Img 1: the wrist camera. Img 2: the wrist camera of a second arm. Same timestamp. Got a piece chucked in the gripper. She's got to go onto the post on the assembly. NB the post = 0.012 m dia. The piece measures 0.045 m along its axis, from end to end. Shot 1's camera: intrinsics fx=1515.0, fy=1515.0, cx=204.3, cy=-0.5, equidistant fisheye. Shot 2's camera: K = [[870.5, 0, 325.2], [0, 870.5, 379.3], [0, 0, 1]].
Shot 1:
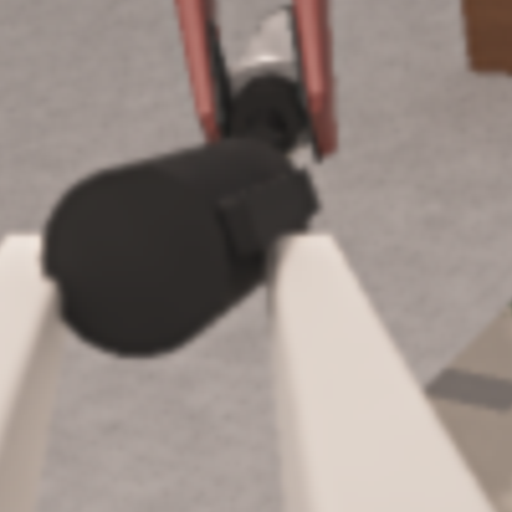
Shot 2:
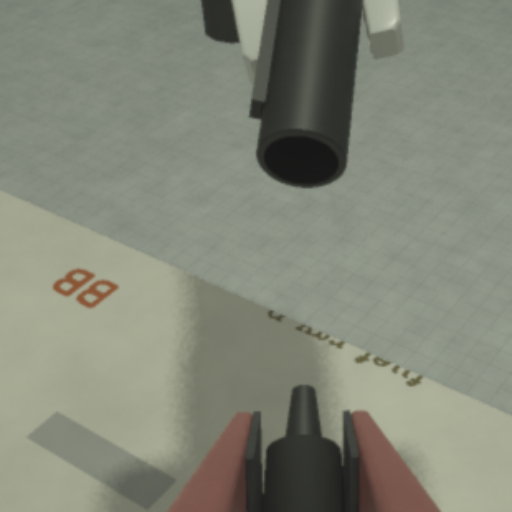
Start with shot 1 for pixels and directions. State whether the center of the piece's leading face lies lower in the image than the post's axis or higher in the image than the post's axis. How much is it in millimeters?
Higher, 0.2 mm
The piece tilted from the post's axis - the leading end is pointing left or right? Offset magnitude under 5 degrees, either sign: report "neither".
Right
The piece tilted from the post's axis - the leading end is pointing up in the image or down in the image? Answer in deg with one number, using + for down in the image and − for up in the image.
+7
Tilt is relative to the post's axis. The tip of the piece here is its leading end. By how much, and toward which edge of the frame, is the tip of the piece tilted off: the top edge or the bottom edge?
7° toward the bottom edge
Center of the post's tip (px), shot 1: [261, 137]
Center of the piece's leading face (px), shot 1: [239, 209]
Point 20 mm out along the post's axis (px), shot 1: [252, 164]
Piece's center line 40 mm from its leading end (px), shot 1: [148, 255]
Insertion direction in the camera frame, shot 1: [0.10, -0.08, 0.99]
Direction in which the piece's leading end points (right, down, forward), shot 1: [0.22, 0.04, 0.97]
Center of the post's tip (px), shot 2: [303, 391]
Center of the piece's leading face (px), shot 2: [301, 161]
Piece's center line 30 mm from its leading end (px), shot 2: [317, 35]
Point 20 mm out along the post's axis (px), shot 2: [303, 284]
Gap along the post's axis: 47.9 mm
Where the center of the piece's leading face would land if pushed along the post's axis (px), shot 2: [300, 390]
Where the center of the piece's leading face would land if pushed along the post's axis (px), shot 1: [264, 136]
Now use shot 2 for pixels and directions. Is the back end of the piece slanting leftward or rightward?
It slants rightward.
